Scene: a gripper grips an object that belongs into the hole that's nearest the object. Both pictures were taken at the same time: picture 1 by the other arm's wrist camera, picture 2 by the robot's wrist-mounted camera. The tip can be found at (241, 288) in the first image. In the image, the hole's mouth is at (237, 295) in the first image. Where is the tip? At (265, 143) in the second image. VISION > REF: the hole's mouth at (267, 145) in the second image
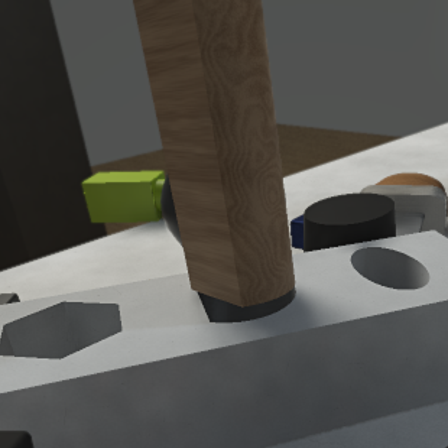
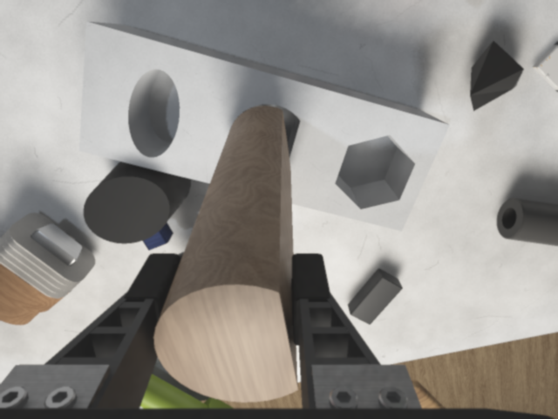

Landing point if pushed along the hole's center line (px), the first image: (242, 296)
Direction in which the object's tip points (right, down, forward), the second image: [0.01, -0.51, 0.86]
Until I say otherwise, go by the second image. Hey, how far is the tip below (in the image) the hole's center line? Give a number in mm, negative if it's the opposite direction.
-2.1
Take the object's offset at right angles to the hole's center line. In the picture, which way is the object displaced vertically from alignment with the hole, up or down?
Up
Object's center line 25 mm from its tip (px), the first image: (230, 220)
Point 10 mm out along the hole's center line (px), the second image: (267, 150)
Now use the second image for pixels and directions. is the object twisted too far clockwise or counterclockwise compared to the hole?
counterclockwise
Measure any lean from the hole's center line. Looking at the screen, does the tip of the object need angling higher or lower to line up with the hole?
Lower
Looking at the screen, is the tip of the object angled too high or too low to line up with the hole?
Too high
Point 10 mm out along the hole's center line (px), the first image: (233, 269)
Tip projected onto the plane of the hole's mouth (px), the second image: (265, 141)
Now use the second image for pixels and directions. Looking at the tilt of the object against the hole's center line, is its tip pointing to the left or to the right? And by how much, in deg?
1 deg right
